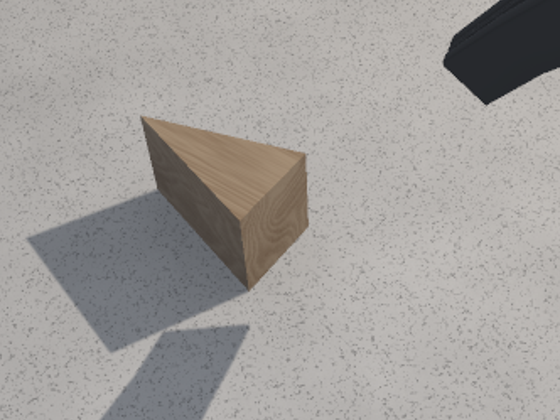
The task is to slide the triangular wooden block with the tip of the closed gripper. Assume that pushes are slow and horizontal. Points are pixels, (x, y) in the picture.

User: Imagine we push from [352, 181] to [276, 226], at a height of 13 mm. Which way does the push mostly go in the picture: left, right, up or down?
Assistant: left

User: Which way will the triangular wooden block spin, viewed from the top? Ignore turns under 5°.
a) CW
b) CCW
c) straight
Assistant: a
